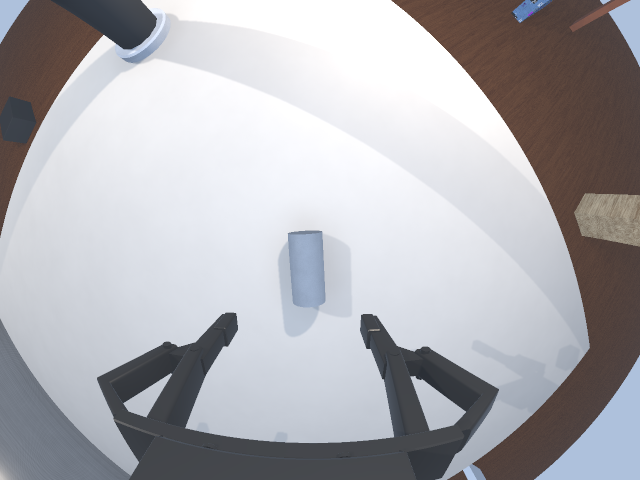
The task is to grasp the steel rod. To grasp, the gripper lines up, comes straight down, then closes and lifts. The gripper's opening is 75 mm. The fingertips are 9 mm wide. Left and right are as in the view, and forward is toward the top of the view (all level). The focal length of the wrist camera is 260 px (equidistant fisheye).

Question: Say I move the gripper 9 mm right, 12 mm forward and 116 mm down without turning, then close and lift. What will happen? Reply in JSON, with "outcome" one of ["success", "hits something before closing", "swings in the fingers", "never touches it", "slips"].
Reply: {"outcome": "success"}

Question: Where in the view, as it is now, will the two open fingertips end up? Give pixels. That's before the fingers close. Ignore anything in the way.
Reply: (277, 262) and (350, 262)

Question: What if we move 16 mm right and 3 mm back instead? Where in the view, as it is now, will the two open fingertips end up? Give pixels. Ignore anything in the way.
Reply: (263, 326) and (385, 325)

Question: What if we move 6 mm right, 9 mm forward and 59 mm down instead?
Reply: (263, 280) and (356, 280)
